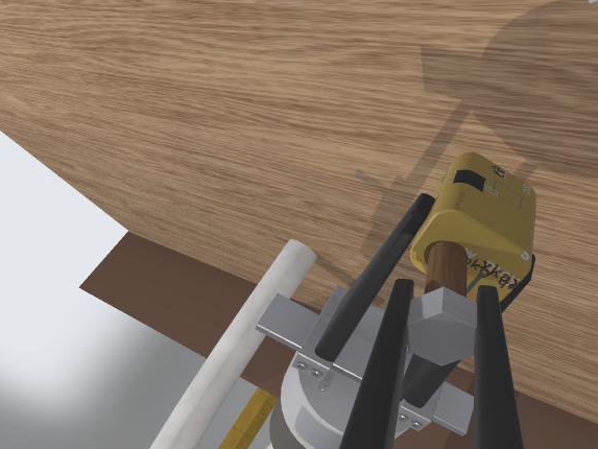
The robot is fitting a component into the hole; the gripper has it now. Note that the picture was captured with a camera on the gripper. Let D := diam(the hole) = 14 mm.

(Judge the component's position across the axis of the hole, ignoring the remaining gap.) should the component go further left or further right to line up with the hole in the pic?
further left
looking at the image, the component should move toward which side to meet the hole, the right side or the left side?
the left side
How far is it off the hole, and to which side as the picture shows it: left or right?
1.3 mm to the right
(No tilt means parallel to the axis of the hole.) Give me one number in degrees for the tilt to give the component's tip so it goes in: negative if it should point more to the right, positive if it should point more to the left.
-7°
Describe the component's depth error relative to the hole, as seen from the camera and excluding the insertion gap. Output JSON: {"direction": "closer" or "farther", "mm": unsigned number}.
{"direction": "closer", "mm": 1.7}
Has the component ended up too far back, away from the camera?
No
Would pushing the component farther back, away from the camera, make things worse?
No
